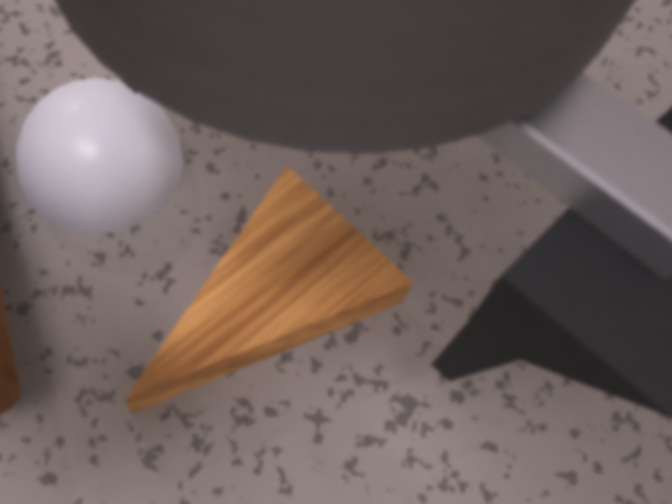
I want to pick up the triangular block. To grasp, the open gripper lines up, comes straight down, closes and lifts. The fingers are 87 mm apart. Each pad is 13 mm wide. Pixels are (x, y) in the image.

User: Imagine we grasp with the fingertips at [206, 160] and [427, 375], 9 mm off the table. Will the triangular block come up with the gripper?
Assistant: Yes
